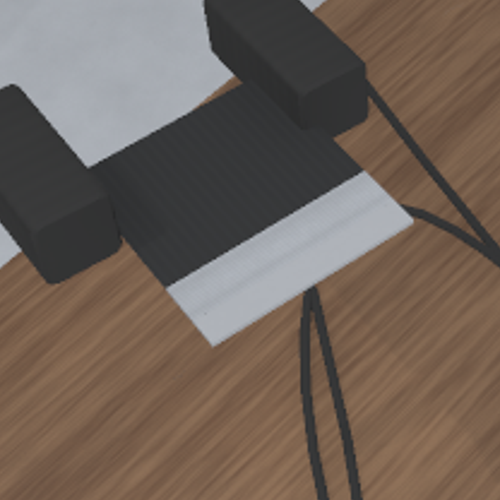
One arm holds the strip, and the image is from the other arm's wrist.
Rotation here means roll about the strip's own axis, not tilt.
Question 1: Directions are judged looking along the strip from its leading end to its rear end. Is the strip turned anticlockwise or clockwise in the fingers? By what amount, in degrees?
anticlockwise, 3 deg
